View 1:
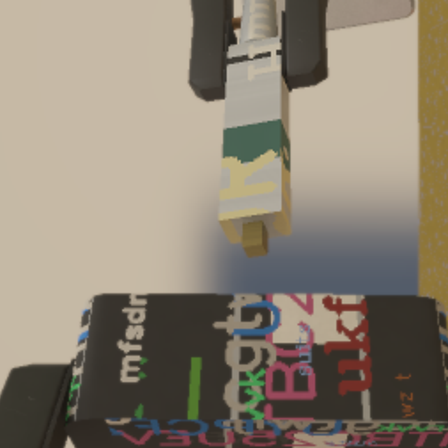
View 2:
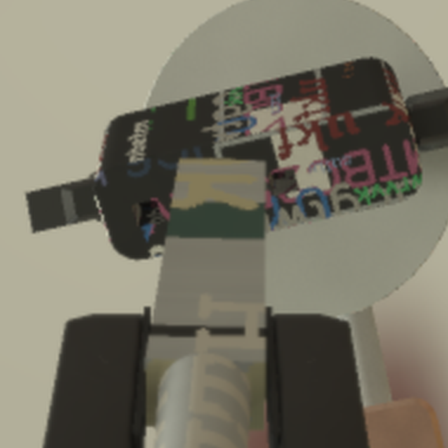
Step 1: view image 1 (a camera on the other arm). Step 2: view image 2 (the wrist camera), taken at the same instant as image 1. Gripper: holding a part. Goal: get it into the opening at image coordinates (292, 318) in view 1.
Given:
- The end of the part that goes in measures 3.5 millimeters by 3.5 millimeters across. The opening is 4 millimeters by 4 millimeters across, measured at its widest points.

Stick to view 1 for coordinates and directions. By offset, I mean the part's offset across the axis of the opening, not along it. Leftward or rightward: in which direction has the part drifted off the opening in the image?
Leftward
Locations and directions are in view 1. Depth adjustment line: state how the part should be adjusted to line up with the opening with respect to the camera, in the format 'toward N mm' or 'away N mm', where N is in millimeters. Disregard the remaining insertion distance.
toward 14.5 mm
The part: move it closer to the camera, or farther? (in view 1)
Closer
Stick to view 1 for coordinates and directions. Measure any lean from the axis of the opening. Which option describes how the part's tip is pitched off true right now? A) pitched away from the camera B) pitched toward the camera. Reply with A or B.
B
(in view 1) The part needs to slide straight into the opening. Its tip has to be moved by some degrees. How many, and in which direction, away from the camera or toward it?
6 degrees, away from the camera.
